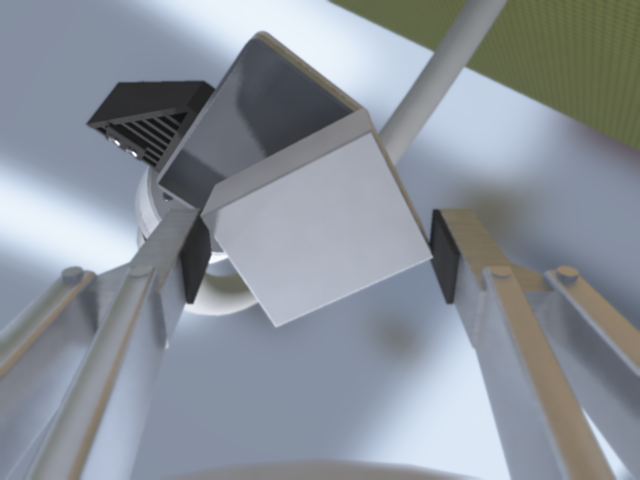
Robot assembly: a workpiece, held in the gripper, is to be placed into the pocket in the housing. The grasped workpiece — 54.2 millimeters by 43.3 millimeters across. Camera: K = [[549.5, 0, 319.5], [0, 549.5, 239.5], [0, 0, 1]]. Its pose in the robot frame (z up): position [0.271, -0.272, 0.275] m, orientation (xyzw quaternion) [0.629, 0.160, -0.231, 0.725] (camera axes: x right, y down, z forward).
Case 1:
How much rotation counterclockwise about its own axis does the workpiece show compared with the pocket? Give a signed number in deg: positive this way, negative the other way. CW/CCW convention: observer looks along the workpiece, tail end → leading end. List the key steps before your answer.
Across its leading end, its midline runs from (251, 235) to (392, 166)
Matched to the pocket, that would run from (273, 258) to (370, 140)
So it's rolled about 25° clockwise
Answer: -25
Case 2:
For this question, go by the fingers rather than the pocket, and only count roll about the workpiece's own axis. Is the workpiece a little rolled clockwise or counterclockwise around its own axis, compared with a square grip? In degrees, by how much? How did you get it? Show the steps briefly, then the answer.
Across its leading end, its midline runs from (251, 235) to (392, 166)
Square in the fingers, that would run from (240, 202) to (399, 202)
So it's rolled about 28° counterclockwise
Answer: Counterclockwise, 28 deg
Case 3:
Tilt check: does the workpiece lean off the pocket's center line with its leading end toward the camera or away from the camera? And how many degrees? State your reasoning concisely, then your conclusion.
If it were straight, the workpiece would be seen about 23° from end-on
It's seen about 23° from end-on
Its tail end leans 23 - 23 = 0°
Answer: 0 deg
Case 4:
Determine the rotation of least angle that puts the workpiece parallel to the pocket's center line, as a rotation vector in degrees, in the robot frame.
[0, 0, 0]
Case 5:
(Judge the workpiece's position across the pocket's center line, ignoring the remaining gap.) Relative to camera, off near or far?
Far
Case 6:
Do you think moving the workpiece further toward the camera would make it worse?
No
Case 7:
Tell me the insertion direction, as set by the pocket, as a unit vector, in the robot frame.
[-0.29, -0.93, -0.23]
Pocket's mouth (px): (263, 158)
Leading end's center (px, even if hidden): (319, 202)
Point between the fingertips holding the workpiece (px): (320, 232)
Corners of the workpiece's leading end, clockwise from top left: (218, 184), (363, 109), (418, 219), (281, 282)
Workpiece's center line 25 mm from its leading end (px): (319, 235)
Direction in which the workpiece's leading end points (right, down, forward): [0.00, -0.45, 0.89]
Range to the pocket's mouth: 18.5 cm
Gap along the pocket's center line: 5.4 mm
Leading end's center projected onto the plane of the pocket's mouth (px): (319, 196)
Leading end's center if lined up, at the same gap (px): (262, 163)
